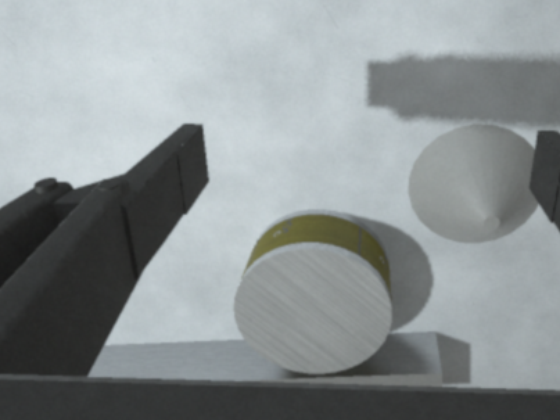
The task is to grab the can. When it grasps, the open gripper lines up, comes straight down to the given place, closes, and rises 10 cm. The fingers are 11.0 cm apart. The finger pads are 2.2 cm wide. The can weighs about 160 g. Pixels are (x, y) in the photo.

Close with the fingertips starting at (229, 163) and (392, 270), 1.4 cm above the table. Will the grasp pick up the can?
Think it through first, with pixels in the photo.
Way in: a finger hits the can at (390, 301).
Answer: No
